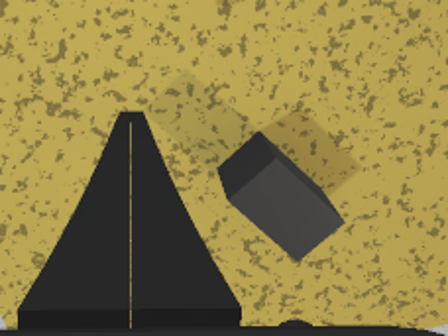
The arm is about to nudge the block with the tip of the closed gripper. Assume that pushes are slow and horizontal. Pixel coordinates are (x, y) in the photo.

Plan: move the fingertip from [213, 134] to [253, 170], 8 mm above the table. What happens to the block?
It slides along with almost no turn.
